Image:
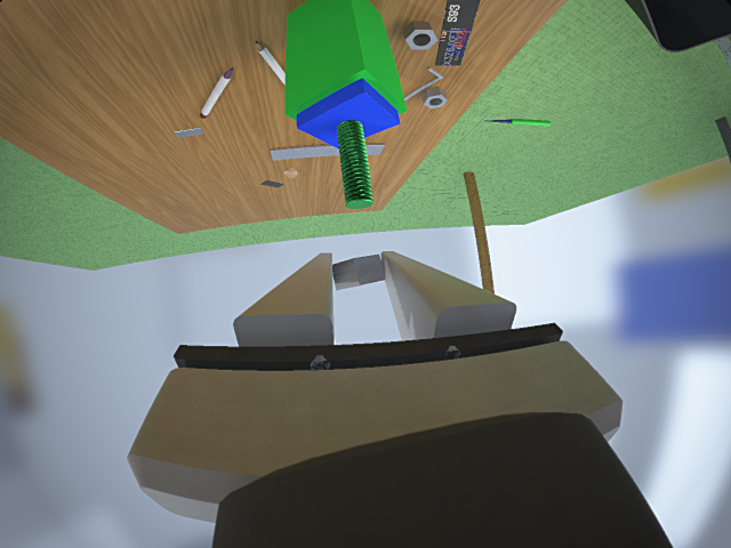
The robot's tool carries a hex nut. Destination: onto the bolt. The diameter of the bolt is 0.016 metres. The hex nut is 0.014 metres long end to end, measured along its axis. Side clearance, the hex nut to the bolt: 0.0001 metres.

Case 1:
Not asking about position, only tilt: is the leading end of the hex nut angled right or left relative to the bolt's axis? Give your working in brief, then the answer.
Leading end at (355, 260)
10 mm back along its center line: (359, 278)
If it were straight, that would be at (358, 279)
The difference has a component of 1.7 px right
At about 1.87 px/mm, that's 1.7 / 1.87 = 0.9 mm
Its rear end leans asin(0.9 / 10) = 5° that way, so its leading end points left
=> Left
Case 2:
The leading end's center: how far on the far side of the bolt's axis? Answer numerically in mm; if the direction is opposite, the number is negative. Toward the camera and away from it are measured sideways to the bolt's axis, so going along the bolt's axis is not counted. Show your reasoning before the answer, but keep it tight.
Leading end at (355, 260), bolt at (359, 205)
Gap along the axis ≈ 29.5 mm
Pushed straight on, it lands at (349, 208)
Its miss has a component of 1.8 px farther from the camera
Scale that way ≈ 0.53 px/mm
Offset = 1.8 / 0.53 = 3.4 mm
=> +3.4
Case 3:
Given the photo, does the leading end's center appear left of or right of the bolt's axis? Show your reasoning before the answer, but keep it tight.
Leading end at (355, 260), bolt at (359, 205)
Gap along the axis ≈ 29.5 mm
Pushed straight on, it lands at (349, 208)
Its miss has a component of 10.2 px left
Scale that way ≈ 1.83 px/mm
Offset = 10.2 / 1.83 = 5.6 mm
=> Left
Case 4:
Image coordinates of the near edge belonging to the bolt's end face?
(359, 201)
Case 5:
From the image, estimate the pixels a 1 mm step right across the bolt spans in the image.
1.8
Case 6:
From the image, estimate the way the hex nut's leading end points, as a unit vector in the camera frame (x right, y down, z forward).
[-0.21, -0.98, 0.03]
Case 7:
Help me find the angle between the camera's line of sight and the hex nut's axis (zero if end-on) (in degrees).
84
